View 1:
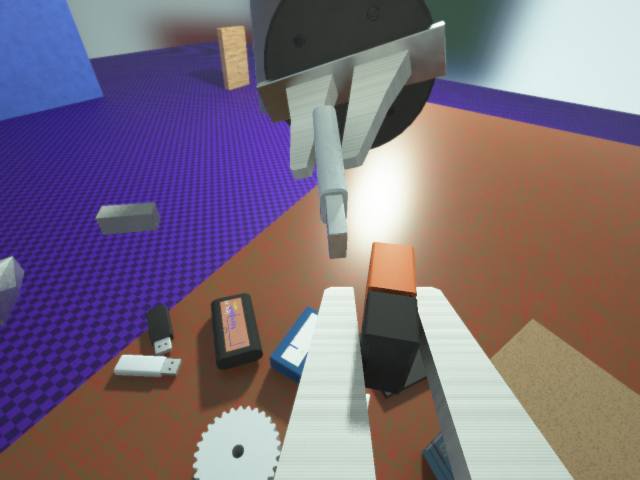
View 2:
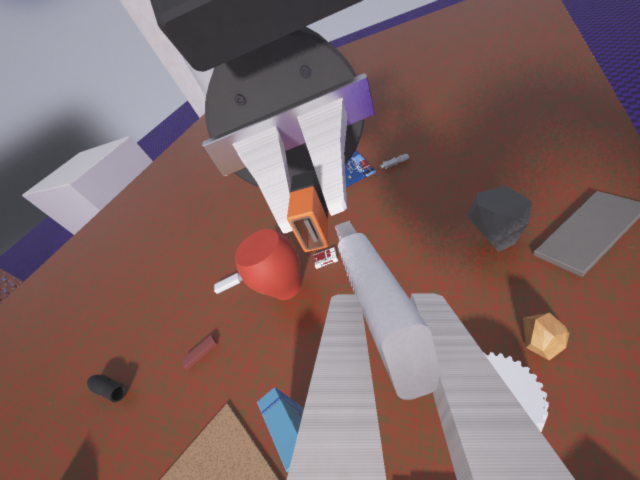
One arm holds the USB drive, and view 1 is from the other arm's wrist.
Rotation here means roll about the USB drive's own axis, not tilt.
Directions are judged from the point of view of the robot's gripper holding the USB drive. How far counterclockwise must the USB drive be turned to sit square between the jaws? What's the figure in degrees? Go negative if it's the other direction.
-18

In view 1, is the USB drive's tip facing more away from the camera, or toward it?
Toward
